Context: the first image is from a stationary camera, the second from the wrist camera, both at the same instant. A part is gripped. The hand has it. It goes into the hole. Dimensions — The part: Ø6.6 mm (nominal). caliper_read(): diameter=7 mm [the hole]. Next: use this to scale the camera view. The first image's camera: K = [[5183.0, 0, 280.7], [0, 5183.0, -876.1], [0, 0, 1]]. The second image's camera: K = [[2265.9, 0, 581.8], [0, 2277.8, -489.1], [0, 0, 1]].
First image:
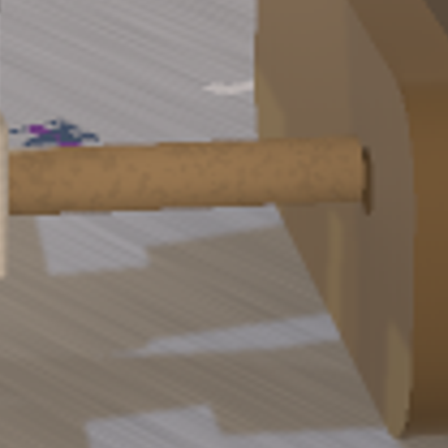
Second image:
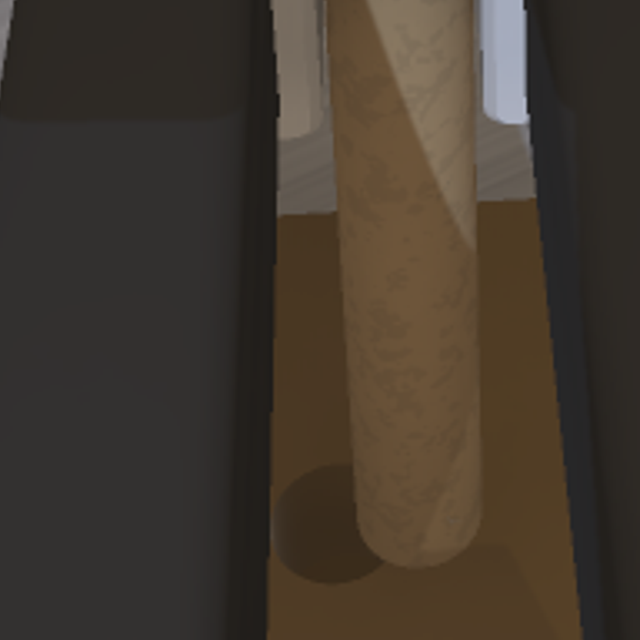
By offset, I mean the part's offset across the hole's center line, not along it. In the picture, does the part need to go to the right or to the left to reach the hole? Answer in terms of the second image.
It needs to go to the left.
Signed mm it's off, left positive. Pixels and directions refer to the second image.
-4.3 mm
